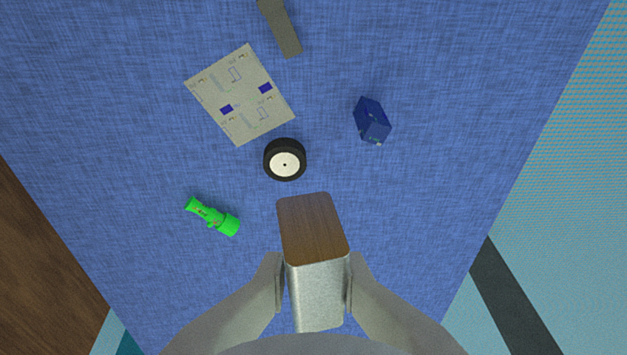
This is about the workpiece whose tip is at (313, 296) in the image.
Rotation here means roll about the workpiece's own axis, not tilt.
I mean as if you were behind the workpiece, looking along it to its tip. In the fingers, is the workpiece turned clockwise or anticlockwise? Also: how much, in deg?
12° anticlockwise

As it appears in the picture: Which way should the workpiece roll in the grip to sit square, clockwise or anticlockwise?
Clockwise
